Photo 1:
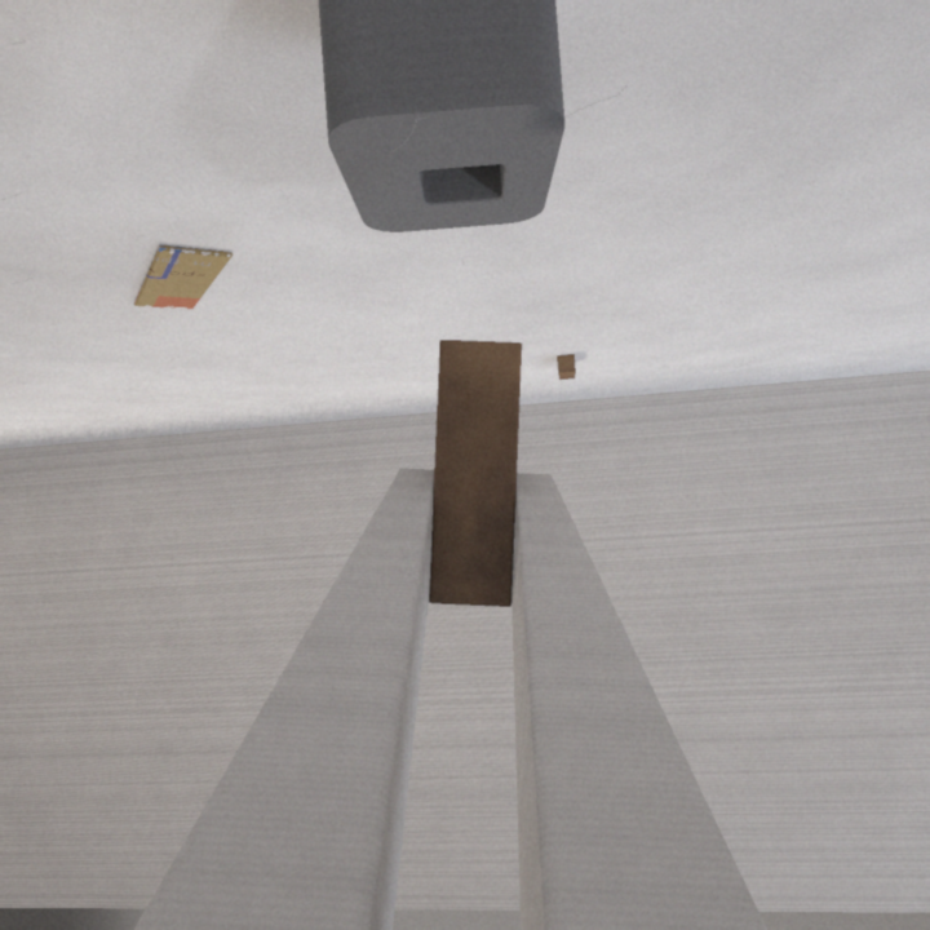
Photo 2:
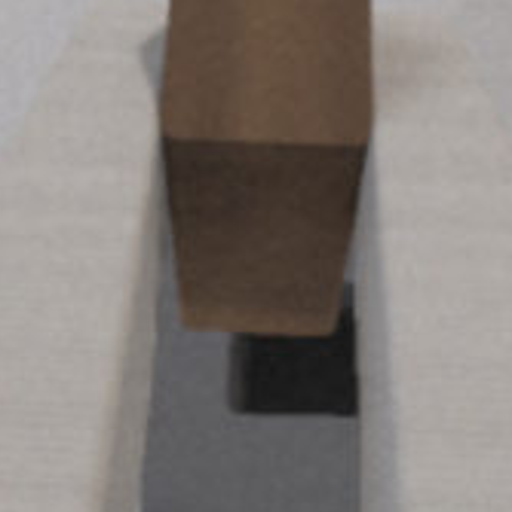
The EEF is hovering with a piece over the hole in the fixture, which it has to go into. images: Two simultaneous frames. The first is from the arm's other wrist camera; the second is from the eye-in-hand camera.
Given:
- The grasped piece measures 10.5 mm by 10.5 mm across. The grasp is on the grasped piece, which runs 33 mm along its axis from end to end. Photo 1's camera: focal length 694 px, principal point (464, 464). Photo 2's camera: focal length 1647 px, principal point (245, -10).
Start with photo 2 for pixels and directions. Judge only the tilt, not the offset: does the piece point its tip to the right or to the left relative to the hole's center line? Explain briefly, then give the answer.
Tip at (260, 258)
30 mm back along its center line: (267, 72)
If it were straight, that would be at (201, 80)
The difference has a component of 65.0 px to the right
At about 19.18 px/mm, that's 65.0 / 19.18 = 3.4 mm
Its rear end leans asin(3.4 / 30) = 7° that way, so its tip points to the left
Answer: Left

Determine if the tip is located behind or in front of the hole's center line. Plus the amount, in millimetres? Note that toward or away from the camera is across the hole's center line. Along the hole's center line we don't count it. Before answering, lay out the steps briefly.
Photo 2: tip at (260, 258), hole at (297, 347)
Photo 1: tip at (480, 347), hole at (462, 185)
Let g be the gap along the axis, d the offset away from photo 2's camera, and s the offset to the right in photo 2
s ≈ -0.6 mm
In photo 2 it looks 6.4 mm out along the axis: 0.27 g + 0.96 d + 0.01 s = 6.4
In photo 1 it looks 20.0 mm out along the axis: 0.92 g + 0.37 d + 0.12 s = 20.0
Solving: g = 21.6 mm, d = 0.6 mm
Answer: 0.6 mm behind
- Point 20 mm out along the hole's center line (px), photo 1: (473, 336)
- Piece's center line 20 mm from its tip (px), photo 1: (474, 498)
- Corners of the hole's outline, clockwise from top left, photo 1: (418, 171), (505, 164), (501, 199), (425, 205)
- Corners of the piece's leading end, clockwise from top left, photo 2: (188, 183), (338, 190), (335, 336), (178, 329)
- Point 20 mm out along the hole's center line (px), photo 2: (273, 271)
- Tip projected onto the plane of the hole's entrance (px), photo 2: (287, 341)
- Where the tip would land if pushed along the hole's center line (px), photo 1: (468, 186)

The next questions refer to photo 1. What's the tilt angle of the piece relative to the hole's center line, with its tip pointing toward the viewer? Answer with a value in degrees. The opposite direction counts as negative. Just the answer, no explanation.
1
